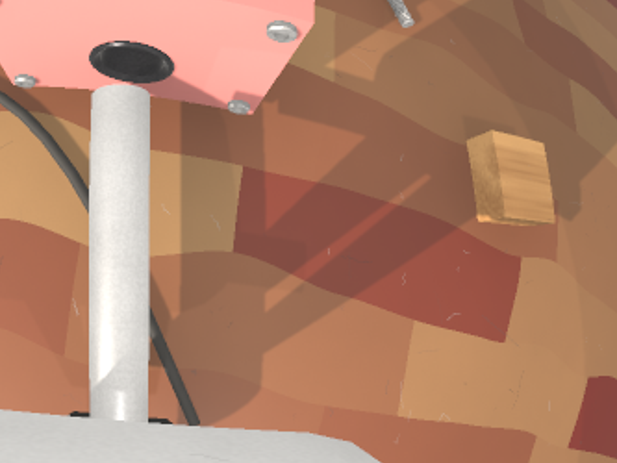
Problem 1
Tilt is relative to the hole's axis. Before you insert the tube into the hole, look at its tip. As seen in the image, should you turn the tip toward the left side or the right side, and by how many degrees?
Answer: The right side, 8 degrees

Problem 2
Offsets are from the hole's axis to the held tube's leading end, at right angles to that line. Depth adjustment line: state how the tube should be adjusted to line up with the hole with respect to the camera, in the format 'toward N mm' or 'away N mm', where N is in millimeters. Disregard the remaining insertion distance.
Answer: toward 3.9 mm

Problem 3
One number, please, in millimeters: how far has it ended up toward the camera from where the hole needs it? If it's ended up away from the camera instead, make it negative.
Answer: -3.9 mm

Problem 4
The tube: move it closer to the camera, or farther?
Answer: Closer

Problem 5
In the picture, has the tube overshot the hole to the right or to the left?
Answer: It has overshot to the left.

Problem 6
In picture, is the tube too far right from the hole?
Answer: No

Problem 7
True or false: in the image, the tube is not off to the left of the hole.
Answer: False
